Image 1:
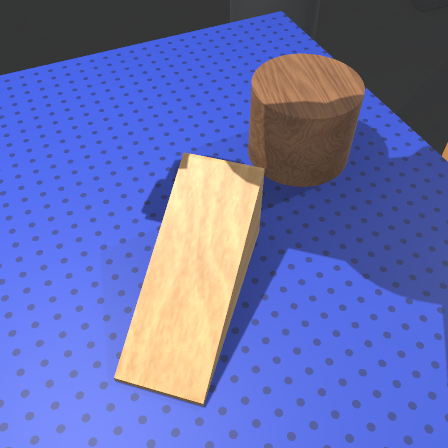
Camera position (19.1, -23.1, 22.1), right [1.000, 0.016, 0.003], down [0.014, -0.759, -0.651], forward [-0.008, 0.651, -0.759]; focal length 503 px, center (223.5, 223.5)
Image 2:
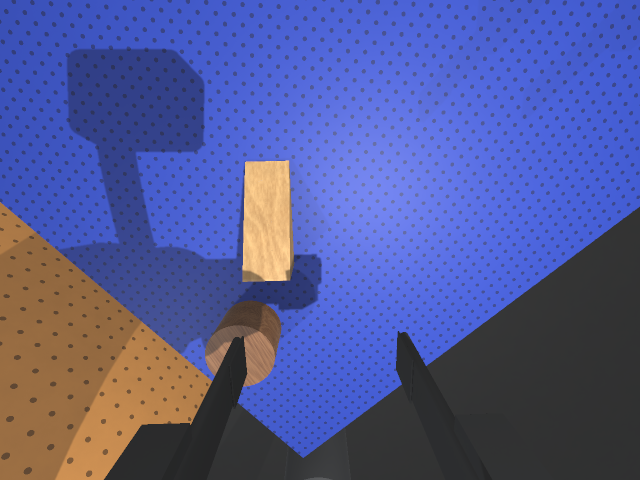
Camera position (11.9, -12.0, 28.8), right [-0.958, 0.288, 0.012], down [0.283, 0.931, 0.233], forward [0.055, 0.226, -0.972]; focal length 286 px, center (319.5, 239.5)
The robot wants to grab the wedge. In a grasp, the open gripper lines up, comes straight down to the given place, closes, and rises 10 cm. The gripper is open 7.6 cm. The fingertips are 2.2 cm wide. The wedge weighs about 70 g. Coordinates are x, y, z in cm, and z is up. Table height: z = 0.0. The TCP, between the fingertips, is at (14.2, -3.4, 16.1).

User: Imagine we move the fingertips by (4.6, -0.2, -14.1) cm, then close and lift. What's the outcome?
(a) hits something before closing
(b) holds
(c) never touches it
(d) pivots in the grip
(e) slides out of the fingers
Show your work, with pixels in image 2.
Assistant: Open fingertips: (235, 276) and (311, 274)
Their height above the table: 2.0 cm
Way in: clear.
The fingers overlap it by 2.9 cm from their tips.
Width at the pads: 4.2 cm
Once gripped, the pads press on it head-on.
Weight: about 70 g
Center of mass: (269, 233), 3.6 cm horizontally from the middle of where it's gripped
The pads can hold that.
Answer: b
